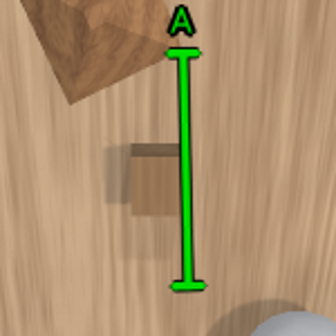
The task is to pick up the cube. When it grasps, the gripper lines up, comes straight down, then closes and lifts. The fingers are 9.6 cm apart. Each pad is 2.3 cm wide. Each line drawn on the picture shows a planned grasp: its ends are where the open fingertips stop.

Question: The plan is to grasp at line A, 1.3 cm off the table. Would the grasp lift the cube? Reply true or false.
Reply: true
